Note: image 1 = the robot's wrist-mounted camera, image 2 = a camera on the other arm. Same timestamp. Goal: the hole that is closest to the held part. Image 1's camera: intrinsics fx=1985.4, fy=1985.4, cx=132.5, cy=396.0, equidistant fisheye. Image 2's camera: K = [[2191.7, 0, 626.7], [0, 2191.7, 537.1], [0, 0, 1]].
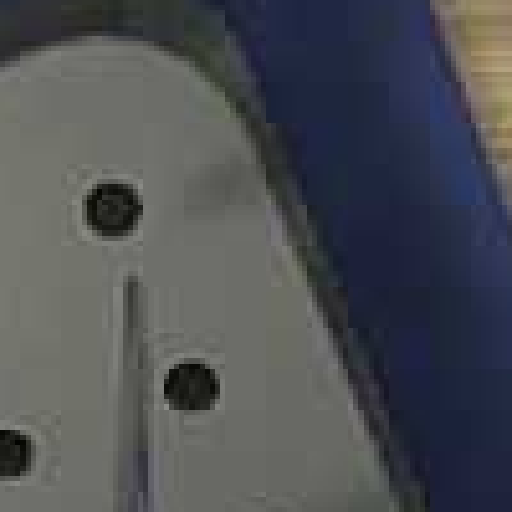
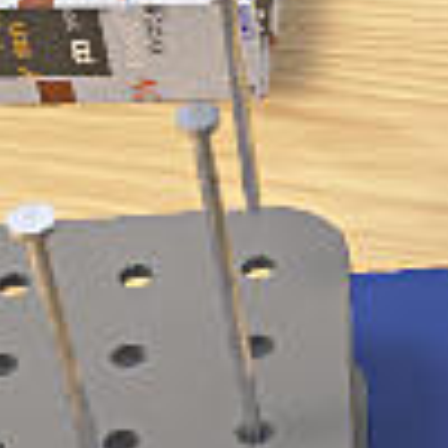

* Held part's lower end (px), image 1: [132, 278]
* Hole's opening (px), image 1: [112, 209]
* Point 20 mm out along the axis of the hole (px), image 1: [102, 309]
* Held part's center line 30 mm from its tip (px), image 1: [132, 465]
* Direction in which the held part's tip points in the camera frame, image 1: [0.00, -0.42, 0.91]
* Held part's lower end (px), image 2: [255, 220]
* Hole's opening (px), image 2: [258, 267]
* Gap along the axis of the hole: 9.4 mm
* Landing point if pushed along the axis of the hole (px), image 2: [265, 278]
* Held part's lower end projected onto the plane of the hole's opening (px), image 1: [136, 233]
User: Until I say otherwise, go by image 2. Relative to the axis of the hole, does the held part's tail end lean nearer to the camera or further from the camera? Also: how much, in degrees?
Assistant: Nearer, 0.7°
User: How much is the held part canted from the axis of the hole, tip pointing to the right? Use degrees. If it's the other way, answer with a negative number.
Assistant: -1.3
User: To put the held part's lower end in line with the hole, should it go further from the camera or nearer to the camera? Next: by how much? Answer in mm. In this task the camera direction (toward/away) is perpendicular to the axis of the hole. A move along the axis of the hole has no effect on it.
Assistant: Further, 2.5 mm
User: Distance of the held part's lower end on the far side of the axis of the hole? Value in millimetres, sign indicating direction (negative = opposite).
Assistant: -2.5
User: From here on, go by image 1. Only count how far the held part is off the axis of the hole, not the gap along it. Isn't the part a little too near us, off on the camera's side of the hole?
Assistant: No
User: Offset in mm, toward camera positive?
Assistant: -1.7 mm
